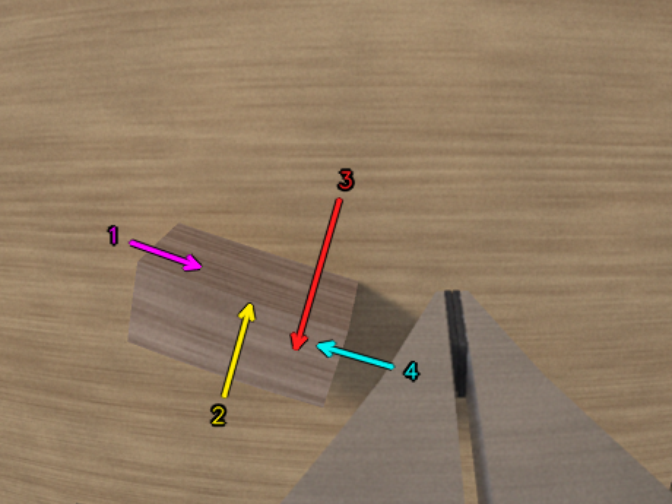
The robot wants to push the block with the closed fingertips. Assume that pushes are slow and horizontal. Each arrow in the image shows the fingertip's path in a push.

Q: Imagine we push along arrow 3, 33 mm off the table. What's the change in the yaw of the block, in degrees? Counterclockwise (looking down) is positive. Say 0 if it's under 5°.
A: -34
